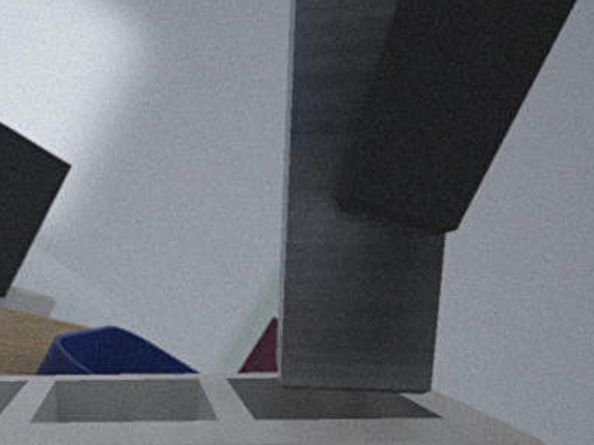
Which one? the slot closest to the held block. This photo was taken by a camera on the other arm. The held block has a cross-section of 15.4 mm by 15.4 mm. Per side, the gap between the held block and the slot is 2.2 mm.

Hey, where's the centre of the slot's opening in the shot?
(319, 395)

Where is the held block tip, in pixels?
(343, 377)

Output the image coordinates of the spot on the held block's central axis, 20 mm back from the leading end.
(354, 206)

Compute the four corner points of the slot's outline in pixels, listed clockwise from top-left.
(225, 378), (367, 376), (444, 418), (255, 420)

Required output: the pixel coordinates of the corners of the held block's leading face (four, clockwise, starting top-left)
(280, 363), (393, 367), (423, 394), (285, 388)

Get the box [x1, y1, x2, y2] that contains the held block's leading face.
[280, 363, 423, 394]

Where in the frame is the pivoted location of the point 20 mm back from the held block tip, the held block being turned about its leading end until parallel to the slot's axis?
(353, 206)

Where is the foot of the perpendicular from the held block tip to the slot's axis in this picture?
(320, 377)

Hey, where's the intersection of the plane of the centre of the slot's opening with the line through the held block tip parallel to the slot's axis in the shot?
(342, 395)

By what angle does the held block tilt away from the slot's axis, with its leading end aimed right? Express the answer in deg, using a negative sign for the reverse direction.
0

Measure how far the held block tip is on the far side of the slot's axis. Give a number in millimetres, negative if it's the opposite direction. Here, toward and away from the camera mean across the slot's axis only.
1

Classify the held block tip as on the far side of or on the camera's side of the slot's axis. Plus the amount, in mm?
1 mm to the far side

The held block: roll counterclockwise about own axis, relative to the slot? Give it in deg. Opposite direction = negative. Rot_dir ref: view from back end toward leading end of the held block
-12

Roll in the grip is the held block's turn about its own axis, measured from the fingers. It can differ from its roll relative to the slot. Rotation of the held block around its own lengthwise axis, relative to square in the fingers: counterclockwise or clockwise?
Clockwise

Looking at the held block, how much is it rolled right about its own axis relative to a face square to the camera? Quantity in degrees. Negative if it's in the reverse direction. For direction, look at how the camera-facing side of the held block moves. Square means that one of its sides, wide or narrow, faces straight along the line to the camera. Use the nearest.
8
